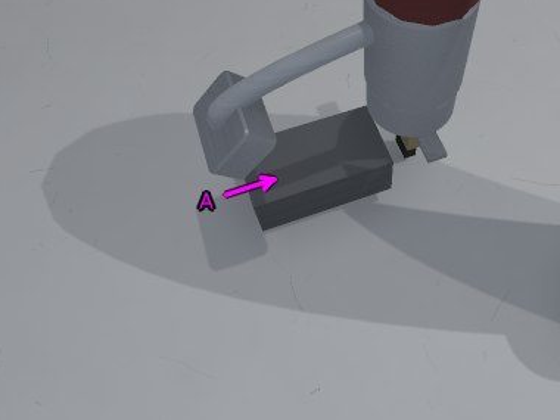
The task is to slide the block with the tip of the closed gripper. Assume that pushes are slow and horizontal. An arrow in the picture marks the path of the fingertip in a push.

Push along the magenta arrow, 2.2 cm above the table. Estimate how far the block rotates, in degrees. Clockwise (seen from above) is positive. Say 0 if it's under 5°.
0
